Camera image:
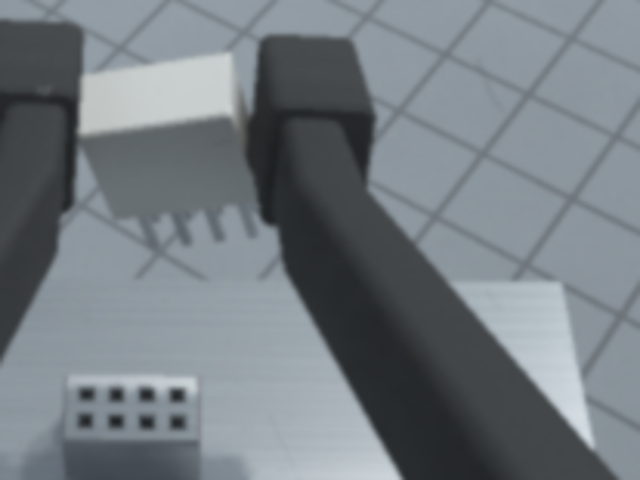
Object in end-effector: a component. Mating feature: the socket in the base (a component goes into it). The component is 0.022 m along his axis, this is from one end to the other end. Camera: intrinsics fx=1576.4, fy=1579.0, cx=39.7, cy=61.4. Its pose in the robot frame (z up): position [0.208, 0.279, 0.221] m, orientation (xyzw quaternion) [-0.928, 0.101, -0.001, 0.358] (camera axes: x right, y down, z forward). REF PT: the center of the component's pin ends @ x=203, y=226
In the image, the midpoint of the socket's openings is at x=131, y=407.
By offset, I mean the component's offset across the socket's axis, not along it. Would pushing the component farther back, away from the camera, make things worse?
Yes

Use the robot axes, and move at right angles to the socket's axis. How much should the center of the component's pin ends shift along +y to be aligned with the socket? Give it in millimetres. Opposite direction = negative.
-5.3

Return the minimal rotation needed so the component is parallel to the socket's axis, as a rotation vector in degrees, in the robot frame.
[3, 13, 0]

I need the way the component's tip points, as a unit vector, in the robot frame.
[0.22, -0.06, -0.97]

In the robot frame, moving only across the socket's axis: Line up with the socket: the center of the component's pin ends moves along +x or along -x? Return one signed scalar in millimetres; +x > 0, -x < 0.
-9.8

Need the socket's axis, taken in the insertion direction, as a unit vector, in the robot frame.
[0.00, 0.00, -1.00]

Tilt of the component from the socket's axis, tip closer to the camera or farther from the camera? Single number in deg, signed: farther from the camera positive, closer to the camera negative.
0

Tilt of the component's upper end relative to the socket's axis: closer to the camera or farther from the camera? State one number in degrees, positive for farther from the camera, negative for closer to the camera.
0
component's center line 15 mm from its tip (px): x=170, y=139
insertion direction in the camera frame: [0.07, 0.67, 0.74]
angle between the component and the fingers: 68°
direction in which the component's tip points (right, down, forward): [0.29, 0.65, 0.70]
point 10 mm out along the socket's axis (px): x=128, y=361
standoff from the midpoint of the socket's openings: 25.1 mm
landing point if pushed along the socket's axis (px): x=202, y=351
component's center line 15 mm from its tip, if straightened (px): x=204, y=136
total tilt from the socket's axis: 13°
